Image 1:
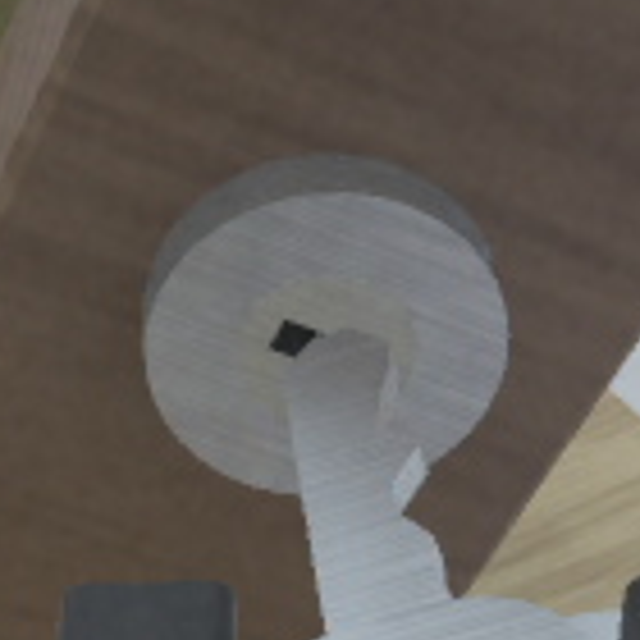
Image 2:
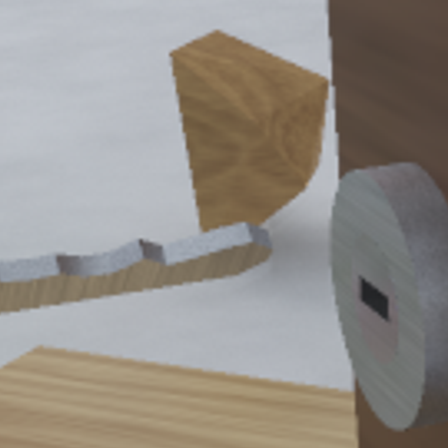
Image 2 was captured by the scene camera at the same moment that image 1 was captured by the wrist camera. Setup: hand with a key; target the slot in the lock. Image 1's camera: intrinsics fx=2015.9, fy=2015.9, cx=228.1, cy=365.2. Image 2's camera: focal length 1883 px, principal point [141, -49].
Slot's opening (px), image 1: [326, 352]
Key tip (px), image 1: [335, 345]
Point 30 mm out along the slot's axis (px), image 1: [362, 609]
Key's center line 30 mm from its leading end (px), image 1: [398, 632]
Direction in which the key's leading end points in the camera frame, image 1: [-0.08, -0.57, 0.82]
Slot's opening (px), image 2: [374, 298]
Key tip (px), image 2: [267, 244]
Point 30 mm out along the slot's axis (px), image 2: [106, 342]
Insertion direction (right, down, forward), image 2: [0.97, -0.11, 0.23]
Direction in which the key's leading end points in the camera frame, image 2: [0.96, -0.11, 0.27]
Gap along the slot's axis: 10.5 mm
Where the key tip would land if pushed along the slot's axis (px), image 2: [358, 230]
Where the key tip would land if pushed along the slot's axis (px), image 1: [324, 268]
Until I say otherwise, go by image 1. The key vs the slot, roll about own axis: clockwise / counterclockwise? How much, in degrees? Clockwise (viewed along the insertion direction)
Counterclockwise, 43°
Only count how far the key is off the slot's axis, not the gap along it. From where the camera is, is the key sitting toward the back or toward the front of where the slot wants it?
front
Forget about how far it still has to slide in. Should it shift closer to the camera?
No
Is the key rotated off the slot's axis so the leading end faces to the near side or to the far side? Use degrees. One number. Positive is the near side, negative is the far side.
1
